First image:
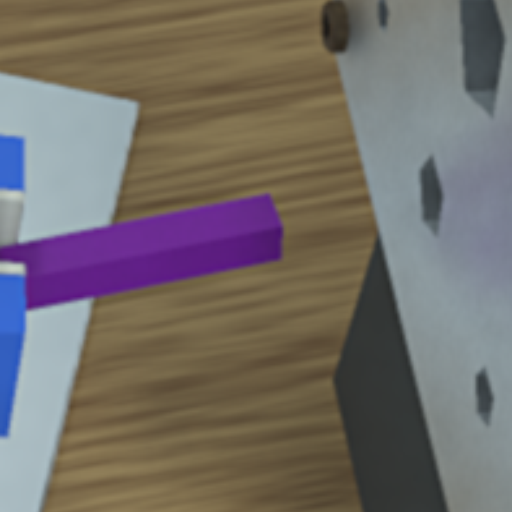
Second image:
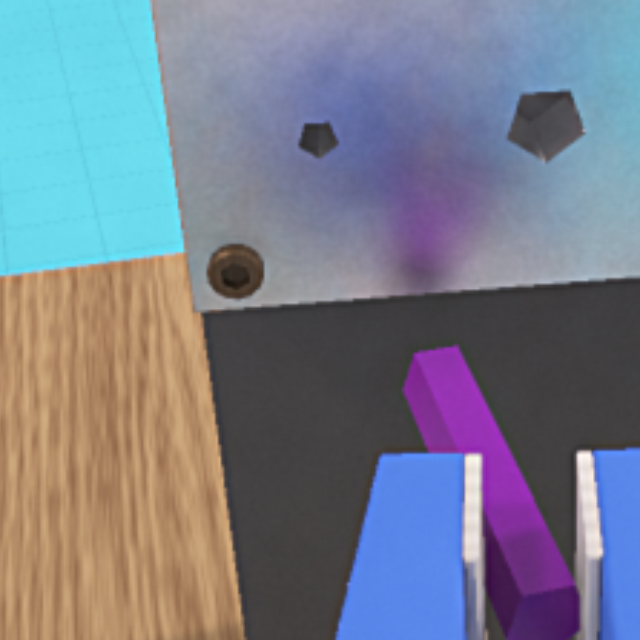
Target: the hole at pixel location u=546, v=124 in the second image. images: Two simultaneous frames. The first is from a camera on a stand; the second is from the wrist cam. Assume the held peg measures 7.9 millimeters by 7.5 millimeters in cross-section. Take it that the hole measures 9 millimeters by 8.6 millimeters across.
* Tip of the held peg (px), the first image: (272, 226)
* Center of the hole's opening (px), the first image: (430, 195)
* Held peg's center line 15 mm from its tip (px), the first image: (150, 250)
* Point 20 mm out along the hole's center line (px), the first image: (248, 206)
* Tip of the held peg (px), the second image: (437, 374)
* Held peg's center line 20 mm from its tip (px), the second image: (484, 479)
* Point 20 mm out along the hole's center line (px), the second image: (578, 199)
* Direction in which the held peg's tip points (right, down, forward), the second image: [-0.28, -0.46, 0.84]
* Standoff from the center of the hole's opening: 11.1 mm
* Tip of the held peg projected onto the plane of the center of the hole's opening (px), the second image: (428, 325)
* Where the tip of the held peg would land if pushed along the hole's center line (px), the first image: (364, 220)
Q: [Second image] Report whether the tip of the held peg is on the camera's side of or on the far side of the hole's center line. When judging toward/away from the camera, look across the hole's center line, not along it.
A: Far side
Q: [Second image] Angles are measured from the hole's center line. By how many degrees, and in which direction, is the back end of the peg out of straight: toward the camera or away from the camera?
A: 3°, away from the camera
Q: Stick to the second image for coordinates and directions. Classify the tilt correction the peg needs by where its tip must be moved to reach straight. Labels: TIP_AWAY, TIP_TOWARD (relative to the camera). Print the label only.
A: TIP_AWAY
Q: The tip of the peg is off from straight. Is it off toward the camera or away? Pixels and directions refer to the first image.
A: away
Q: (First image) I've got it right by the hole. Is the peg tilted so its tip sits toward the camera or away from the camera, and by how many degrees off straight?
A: Tip away from the camera, 4°
